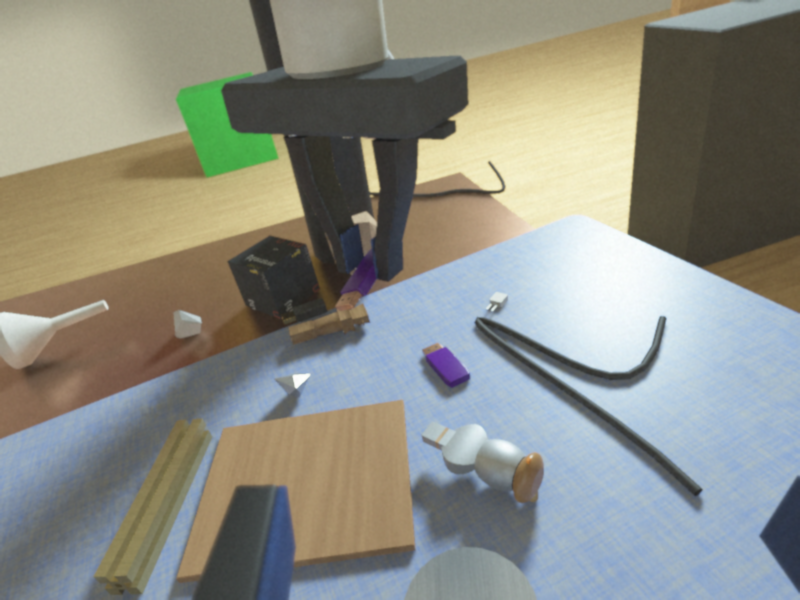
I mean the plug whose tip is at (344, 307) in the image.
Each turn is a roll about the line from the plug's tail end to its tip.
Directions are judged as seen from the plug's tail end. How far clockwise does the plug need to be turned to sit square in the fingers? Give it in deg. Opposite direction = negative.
-27
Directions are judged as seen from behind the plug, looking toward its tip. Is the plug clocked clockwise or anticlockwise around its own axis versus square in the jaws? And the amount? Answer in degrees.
Clockwise, 27°
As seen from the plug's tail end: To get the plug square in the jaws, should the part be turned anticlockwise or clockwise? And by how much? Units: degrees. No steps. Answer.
Anticlockwise, 27°
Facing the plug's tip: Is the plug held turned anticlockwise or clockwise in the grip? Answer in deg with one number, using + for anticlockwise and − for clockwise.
27
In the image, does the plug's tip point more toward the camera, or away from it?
Toward
